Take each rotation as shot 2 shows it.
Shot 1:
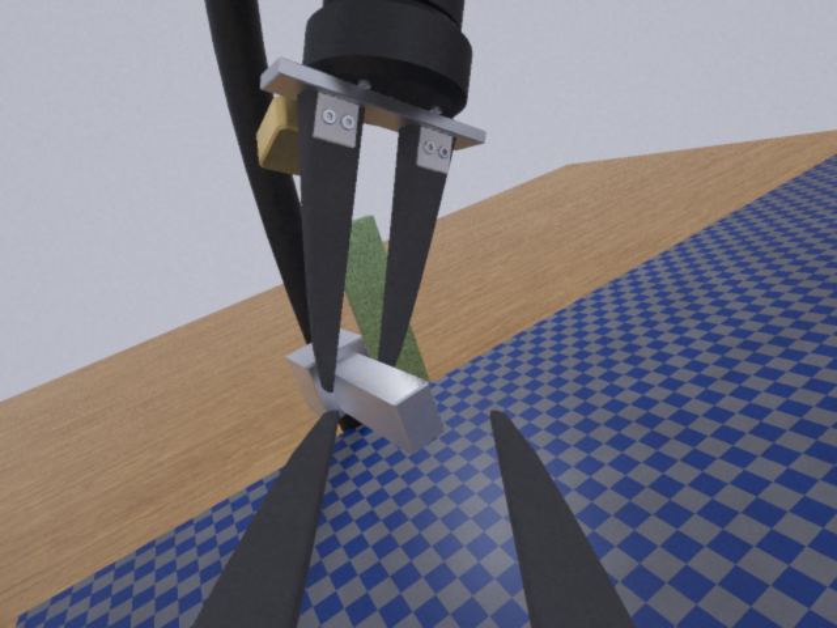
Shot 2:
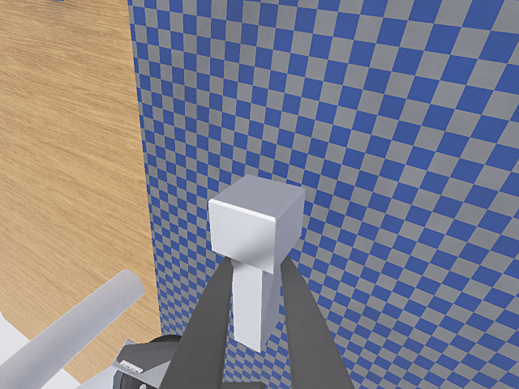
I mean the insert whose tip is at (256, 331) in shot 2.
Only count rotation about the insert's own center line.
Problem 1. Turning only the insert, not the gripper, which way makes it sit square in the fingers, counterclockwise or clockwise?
counterclockwise

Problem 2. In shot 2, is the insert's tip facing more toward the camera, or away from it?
away
